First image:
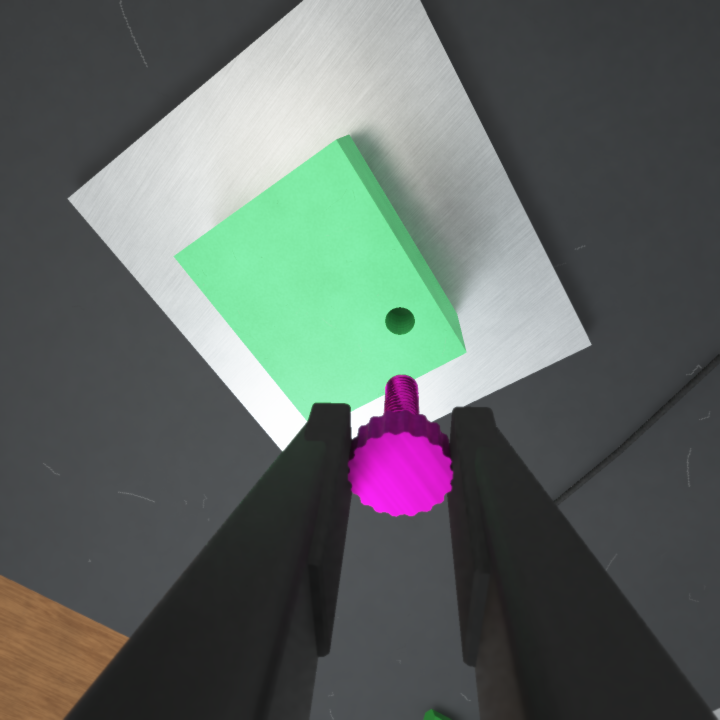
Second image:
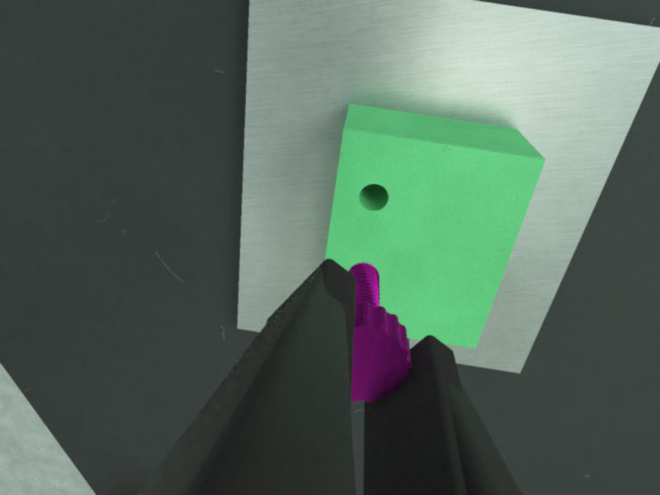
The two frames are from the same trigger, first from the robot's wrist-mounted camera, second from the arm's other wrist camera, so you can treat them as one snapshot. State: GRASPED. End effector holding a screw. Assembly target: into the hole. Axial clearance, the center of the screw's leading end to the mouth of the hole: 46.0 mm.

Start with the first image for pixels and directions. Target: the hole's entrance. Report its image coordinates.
[399, 321]
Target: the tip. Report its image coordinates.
[401, 388]
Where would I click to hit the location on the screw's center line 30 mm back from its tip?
[400, 472]
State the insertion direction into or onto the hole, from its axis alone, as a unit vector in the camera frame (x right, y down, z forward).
[0.07, -0.44, 0.89]
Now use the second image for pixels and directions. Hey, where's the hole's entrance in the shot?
[373, 197]
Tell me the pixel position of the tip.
[363, 275]
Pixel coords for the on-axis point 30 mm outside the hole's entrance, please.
[372, 241]
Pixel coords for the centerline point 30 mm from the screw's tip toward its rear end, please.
[359, 361]
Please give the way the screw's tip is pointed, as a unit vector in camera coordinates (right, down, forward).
[0.09, -0.49, 0.87]
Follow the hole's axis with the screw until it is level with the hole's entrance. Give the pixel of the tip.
[367, 199]
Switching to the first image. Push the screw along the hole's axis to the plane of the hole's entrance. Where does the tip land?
[403, 315]
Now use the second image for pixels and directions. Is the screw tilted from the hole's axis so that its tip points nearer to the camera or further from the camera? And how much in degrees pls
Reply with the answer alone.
0 degrees
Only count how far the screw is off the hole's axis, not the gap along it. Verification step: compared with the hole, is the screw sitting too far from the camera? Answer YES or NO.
YES
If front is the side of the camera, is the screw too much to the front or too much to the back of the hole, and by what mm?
Too much to the back, 0.8 mm.
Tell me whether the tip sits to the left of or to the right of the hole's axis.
left
